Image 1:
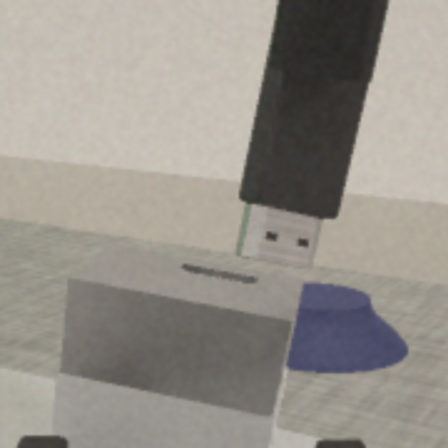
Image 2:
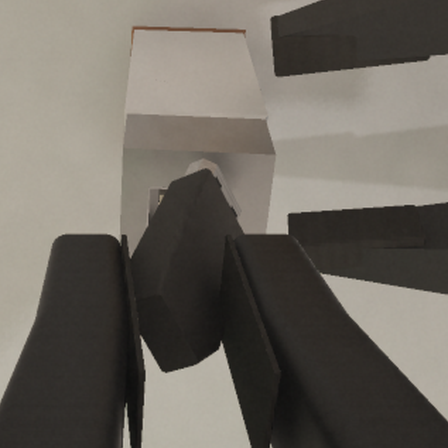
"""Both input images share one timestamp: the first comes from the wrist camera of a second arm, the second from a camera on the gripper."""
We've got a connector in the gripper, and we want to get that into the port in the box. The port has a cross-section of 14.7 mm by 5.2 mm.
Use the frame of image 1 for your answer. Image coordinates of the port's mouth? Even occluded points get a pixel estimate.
(219, 274)
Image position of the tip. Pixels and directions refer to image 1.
(275, 263)
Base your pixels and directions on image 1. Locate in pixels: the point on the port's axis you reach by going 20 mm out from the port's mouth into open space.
(237, 164)
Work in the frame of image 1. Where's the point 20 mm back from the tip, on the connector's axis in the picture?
(302, 143)
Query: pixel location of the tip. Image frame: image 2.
(218, 191)
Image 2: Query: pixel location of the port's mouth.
(161, 222)
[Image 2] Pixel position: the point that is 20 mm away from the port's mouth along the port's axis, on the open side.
(161, 278)
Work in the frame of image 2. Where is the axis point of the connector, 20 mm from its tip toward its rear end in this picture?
(198, 243)
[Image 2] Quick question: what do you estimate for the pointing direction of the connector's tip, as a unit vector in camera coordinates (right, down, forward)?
[0.33, -0.41, 0.85]
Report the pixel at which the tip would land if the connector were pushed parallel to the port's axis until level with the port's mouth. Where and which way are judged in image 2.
(216, 176)
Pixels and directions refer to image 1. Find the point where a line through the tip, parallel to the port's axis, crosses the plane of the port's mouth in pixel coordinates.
(269, 298)
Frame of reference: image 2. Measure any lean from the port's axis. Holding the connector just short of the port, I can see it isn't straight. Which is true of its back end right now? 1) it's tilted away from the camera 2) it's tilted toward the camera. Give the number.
2
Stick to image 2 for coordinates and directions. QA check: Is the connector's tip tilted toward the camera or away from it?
The tip is tilted 2° away from the camera.
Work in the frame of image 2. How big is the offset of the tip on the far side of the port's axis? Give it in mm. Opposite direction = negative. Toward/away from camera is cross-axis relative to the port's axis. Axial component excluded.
-9.4
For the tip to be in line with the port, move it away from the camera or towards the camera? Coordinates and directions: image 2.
Away
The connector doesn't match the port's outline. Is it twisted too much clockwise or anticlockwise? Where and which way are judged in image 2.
anticlockwise
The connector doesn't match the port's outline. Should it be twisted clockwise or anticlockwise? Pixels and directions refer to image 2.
clockwise
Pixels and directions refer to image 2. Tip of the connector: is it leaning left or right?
Right.
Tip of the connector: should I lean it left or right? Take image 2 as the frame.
Left.
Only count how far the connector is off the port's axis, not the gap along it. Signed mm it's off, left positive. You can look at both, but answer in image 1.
-9.7 mm
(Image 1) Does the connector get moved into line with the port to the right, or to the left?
left
